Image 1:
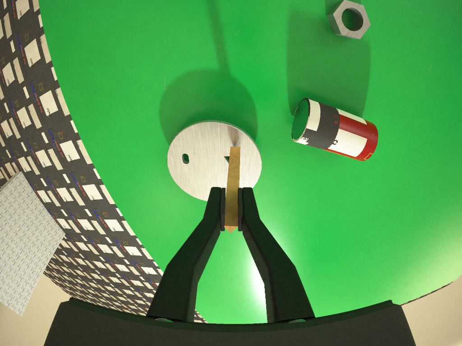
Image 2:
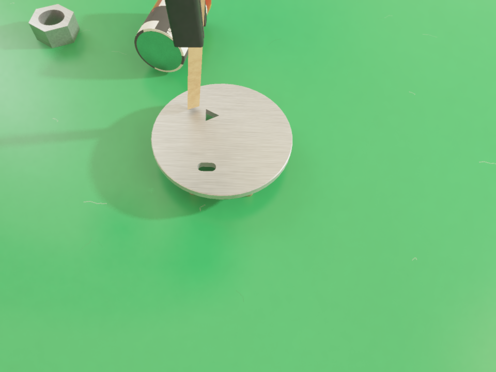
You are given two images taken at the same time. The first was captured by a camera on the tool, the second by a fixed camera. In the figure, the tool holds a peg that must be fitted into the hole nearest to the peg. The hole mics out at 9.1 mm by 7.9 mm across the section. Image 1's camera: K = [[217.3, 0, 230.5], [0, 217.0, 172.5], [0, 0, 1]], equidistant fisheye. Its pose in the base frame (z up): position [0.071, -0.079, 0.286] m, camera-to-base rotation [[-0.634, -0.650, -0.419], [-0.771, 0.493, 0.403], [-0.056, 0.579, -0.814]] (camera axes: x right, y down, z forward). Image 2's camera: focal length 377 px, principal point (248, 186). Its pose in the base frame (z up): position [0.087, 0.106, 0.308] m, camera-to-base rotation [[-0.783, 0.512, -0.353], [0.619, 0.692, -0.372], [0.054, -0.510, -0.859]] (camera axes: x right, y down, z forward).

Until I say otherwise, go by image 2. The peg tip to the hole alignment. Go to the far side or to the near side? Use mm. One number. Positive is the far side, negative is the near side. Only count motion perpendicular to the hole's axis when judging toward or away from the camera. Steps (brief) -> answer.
Image 2: tip at (191, 105), hole at (210, 115)
Image 1: tip at (235, 149), hole at (229, 159)
Let g be the gap along the axis, d the offset away from image 2's camera, and s the offset to the right in image 2
s ≈ -9.9 mm
In image 2 it looks 5.8 mm out along the axis: 0.66 g + 0.75 d + 0.03 s = 5.8
In image 1 it looks 3.4 mm across the axis (right is positive): 0.97 d + 0.24 s = 3.4
Solving: g = 2.5 mm, d = 6.0 mm
Answer: -6.0
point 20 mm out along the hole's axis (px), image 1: (227, 174)
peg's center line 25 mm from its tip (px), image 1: (234, 170)
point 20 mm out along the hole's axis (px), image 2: (208, 89)
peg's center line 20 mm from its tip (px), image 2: (192, 78)
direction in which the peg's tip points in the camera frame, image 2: [-0.15, 0.51, 0.85]
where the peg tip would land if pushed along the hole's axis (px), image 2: (192, 108)
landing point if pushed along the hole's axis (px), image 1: (235, 147)
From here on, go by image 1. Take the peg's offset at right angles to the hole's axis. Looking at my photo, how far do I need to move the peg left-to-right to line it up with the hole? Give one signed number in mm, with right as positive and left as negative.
-3.6 mm
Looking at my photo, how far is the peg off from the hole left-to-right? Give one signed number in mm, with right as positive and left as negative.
+3.6 mm
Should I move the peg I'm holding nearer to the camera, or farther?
I should move it farther.
